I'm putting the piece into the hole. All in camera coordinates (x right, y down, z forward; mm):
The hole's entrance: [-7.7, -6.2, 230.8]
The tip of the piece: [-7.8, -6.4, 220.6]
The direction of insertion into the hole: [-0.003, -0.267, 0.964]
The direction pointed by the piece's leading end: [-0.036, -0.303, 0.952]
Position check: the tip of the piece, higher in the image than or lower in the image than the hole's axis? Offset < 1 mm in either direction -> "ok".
Higher

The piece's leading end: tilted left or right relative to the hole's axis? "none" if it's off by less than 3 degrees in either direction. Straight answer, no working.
none

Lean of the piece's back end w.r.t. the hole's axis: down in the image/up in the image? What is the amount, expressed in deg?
Down, 2 degrees

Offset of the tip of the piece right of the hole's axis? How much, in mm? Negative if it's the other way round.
-0.1
